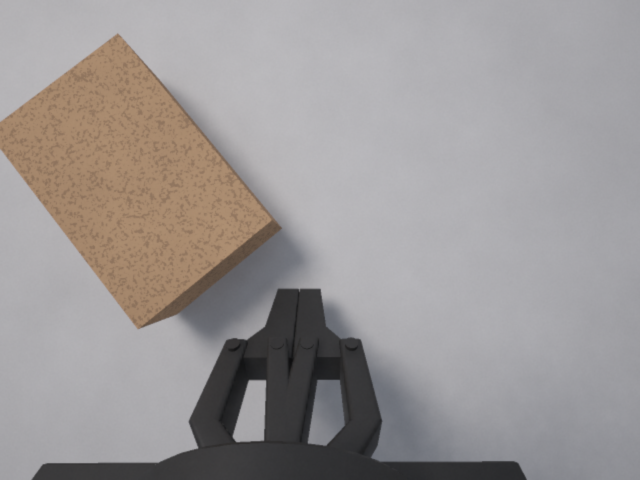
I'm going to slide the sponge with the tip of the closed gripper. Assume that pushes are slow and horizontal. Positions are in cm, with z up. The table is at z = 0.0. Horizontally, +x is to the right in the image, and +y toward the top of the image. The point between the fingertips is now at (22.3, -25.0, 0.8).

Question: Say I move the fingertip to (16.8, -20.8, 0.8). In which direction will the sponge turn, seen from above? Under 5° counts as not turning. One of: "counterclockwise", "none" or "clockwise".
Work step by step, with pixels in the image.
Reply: The push goes from (299, 298) to (185, 208).
In the image, it goes mostly left.
The center of mass is at (149, 185). Projected to the push's height, it's at (158, 188).
The push's line passes through the center of mass.
Pushing left, through the center of mass, slides it with almost no turn.
Answer: none

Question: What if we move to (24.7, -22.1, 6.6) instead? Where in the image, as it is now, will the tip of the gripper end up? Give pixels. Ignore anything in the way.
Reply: (378, 218)

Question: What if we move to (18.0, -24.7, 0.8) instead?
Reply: (208, 292)

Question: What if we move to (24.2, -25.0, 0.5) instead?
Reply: (341, 298)
